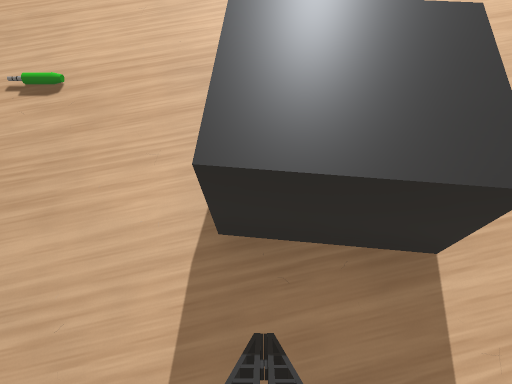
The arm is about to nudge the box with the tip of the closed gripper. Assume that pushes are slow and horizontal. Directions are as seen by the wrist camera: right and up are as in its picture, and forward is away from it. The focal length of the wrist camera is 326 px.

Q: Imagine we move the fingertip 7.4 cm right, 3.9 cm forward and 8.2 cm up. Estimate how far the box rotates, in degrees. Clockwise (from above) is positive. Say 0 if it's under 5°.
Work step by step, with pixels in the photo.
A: The push goes from (263, 338) to (385, 172).
In the photo, it goes mostly up.
The center of mass is at (338, 129). Projected to the push's height, it's at (331, 149).
The push's line passes right of the center of mass.
Pushing up, right of the center of mass, turns it counterclockwise.
Answer: -25
